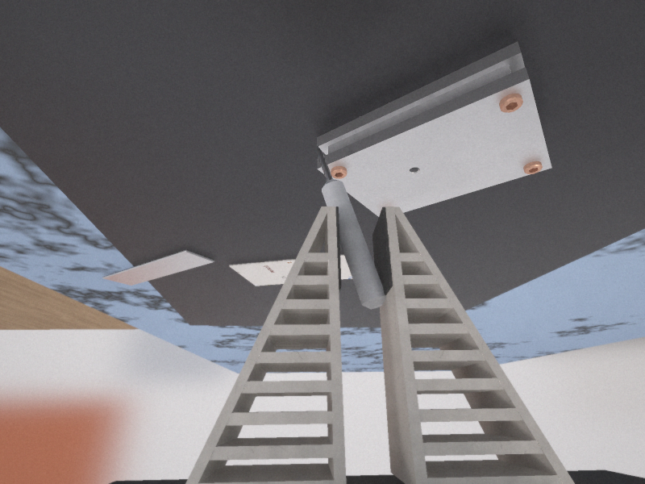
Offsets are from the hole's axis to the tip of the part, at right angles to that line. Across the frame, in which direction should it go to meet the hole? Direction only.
right
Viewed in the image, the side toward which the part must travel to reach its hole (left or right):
Right
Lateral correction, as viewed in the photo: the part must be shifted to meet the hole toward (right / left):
Right
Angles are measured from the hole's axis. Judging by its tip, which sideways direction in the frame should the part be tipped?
Right
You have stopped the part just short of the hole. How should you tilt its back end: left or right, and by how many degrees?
Left, 16°
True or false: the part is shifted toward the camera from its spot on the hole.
True
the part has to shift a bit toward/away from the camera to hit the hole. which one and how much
away, 24 mm
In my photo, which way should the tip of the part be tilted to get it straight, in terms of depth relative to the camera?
Away from the camera
